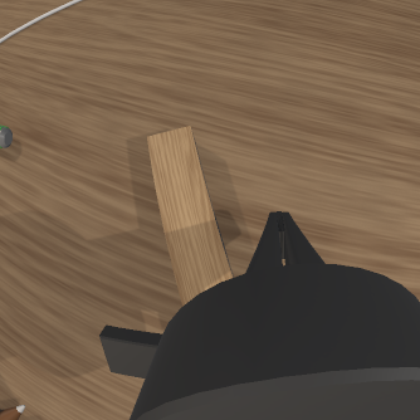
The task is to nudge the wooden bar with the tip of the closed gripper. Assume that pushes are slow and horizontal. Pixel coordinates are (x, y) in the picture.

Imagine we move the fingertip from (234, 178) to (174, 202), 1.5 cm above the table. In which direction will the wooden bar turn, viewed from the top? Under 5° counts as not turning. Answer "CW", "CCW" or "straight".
CCW
